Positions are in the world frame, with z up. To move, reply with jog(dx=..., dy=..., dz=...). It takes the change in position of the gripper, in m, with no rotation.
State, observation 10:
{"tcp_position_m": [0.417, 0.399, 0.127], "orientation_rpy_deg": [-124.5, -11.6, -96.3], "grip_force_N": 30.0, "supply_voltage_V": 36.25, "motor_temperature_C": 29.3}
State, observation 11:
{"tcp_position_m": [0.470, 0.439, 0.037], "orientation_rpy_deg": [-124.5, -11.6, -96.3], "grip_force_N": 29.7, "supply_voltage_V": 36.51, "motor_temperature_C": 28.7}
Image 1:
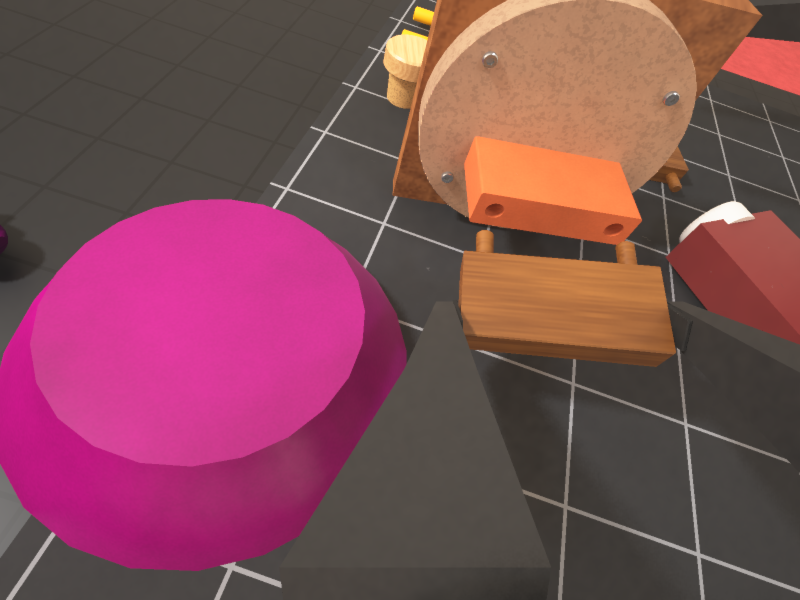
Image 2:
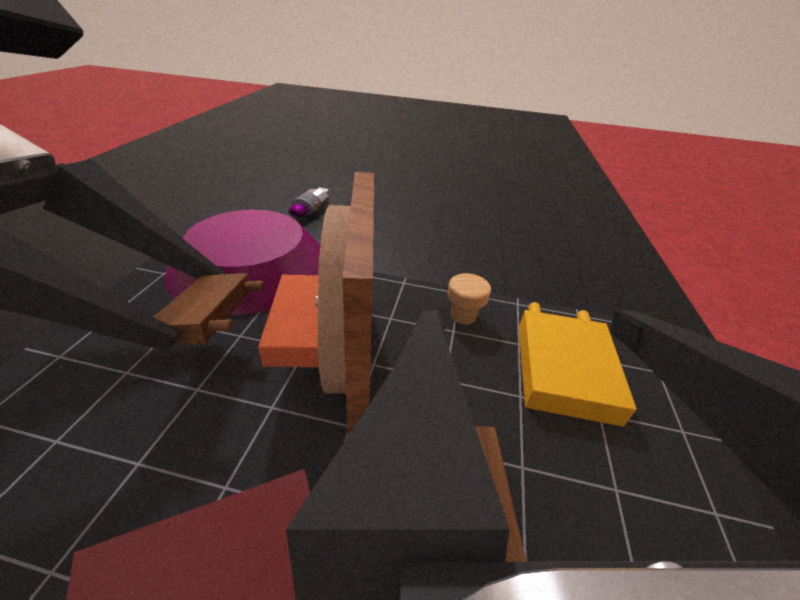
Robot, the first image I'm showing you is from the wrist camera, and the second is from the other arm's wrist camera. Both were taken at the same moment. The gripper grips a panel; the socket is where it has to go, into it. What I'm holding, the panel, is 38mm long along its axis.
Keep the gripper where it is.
jog(dx=0.000, dy=0.000, dz=0.000)
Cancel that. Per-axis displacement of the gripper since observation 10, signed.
[0.053, 0.040, -0.090]
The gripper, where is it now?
[0.470, 0.439, 0.037]
